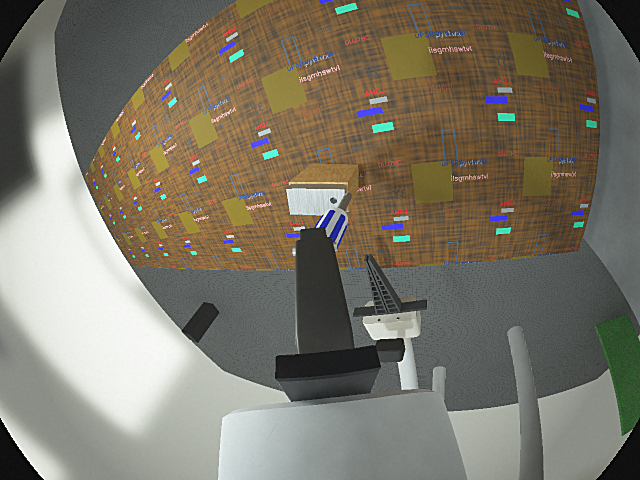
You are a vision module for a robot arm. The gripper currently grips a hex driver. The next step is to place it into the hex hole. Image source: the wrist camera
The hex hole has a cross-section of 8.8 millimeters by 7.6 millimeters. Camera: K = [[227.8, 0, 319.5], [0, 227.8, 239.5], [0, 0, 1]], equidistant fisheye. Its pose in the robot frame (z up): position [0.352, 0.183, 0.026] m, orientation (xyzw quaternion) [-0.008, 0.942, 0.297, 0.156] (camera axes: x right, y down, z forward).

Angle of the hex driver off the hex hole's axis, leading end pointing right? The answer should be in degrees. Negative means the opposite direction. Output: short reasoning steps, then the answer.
Leading end at (348, 195)
50 mm back along its center line: (336, 218)
If it were straight, that would be at (341, 218)
The difference has a component of 4.9 px left
At about 1.17 px/mm, that's 4.9 / 1.17 = 4.2 mm
Its back end leans asin(4.2 / 50) = 5° that way, so its leading end points right
Answer: 5
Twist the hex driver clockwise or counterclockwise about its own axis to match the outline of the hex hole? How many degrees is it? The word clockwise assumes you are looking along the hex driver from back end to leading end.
Unclear from this view: somewhere between 9° clockwise and 27° counterclockwise. A closer look or another angle would help.
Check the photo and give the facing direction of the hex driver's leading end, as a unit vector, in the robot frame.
[-0.02, 0.00, -1.00]
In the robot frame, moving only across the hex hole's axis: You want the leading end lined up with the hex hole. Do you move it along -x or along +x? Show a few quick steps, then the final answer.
Move right ≈ -13.1 mm, along [-0.93, 0.35, -0.07]
Move to the far side ≈ 17.4 mm, along [0.35, 0.94, 0.03]
x: -13.1 × -0.93 + 17.4 × 0.35 = 18.3 mm
Answer: +x
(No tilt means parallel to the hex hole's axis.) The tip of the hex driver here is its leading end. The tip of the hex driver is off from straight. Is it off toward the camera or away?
toward
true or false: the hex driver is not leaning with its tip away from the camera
true
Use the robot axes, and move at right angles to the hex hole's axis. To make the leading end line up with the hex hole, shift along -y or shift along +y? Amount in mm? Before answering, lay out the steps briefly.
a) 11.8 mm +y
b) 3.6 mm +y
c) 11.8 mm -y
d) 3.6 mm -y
Move right ≈ -13.1 mm, along [-0.93, 0.35, -0.07]
Move to the far side ≈ 17.4 mm, along [0.35, 0.94, 0.03]
y: -13.1 × 0.35 + 17.4 × 0.94 = 11.8 mm
Answer: a
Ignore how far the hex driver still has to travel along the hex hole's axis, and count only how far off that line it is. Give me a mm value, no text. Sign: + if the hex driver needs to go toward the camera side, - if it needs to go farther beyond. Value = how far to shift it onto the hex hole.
-17.4
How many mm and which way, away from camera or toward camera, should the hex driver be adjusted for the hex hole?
17.4 mm away from the camera.
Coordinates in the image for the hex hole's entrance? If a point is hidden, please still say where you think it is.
(333, 200)
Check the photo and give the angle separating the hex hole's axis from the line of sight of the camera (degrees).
27
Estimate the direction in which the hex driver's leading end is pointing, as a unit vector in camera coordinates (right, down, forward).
[0.32, -0.55, 0.77]
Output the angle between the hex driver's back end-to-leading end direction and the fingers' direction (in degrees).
23
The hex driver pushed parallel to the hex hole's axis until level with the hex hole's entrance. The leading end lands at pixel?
(349, 191)
